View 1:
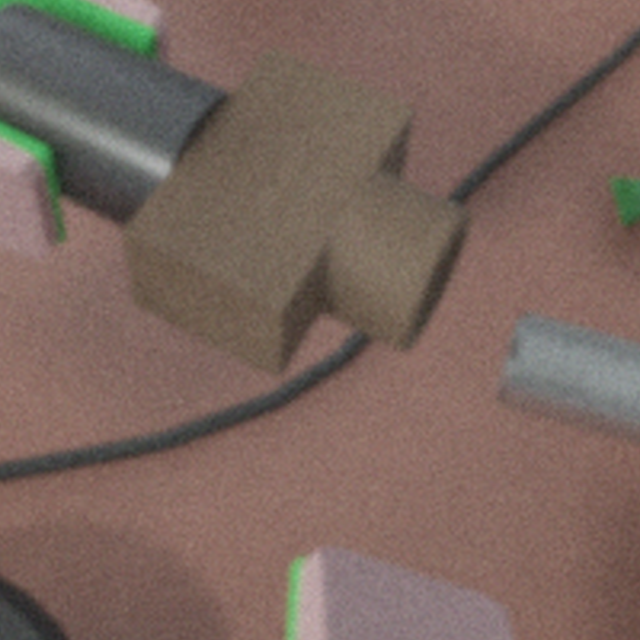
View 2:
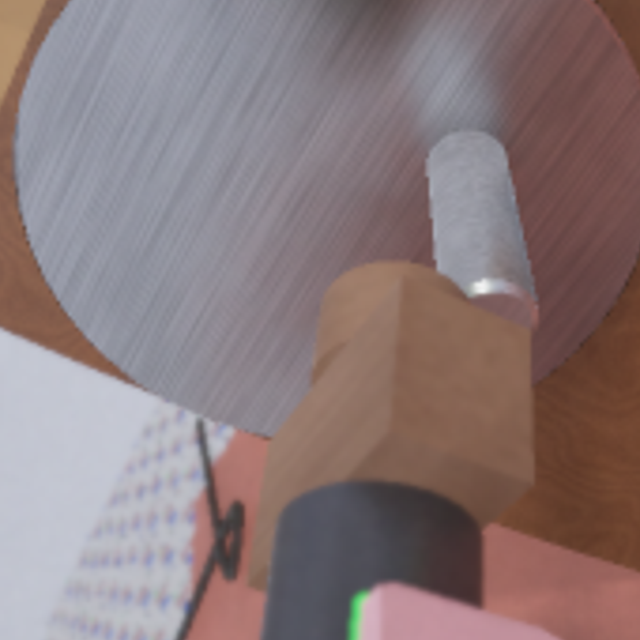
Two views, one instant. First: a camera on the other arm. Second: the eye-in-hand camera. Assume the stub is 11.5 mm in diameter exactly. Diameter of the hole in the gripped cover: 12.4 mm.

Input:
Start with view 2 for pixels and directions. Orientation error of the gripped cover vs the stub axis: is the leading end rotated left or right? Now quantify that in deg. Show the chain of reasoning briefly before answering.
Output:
Leading end at (397, 314)
30 mm back along its center line: (378, 554)
If it were straight, that would be at (407, 523)
The difference has a component of 34.3 px left
At about 11.48 px/mm, that's 34.3 / 11.48 = 3.0 mm
Its rear end leans asin(3.0 / 30) = 6° that way, so its leading end points right
Answer: right, 6 degrees
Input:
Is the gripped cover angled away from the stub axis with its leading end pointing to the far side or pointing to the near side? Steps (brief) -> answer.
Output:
Leading end at (397, 314)
30 mm back along its center line: (378, 554)
If it were straight, that would be at (407, 523)
The difference has a component of 32.5 px to the far side
At about 7.64 px/mm, that's 32.5 / 7.64 = 4.3 mm
Its rear end leans asin(4.3 / 30) = 8° that way, so its leading end points to the near side
Answer: near side
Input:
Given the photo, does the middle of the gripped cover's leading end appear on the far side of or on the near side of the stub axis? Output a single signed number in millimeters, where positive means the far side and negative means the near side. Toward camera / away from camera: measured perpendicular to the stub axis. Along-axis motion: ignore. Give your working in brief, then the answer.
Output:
View 2: leading end at (397, 314), stub at (491, 324)
View 1: leading end at (439, 283), stub at (506, 356)
Let g be the gap along the axis, d the offset away from view 2's camera, and s the offset to the right in view 2
s ≈ -10.3 mm
In view 2 it looks -2.5 mm out along the axis: 0.61 g + 0.79 d + 0.05 s = -2.5
In view 1 it looks 8.7 mm out along the axis: 1.0 g + 0.04 d + 0.02 s = 8.7
Solving: g = 9.3 mm, d = -9.7 mm
Answer: -9.7
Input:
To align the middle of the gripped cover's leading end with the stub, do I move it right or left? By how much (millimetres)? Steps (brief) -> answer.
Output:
Leading end at (397, 314), stub at (491, 324)
Gap along the axis ≈ 9.2 mm
Pushed straight on, it lands at (395, 265)
Its miss has a component of 89.9 px left
Scale that way ≈ 8.76 px/mm
Offset = 89.9 / 8.76 = 10.3 mm
Answer: right, 10.3 mm
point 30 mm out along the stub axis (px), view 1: (256, 282)
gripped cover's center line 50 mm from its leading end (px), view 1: (45, 98)
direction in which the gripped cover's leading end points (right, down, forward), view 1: [0.89, 0.39, -0.21]
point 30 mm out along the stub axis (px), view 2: (519, 511)
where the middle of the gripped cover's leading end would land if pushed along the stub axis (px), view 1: (525, 307)
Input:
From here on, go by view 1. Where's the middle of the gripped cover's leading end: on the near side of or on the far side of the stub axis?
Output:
near side
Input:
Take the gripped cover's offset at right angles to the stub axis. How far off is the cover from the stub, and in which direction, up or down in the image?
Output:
5.7 mm up
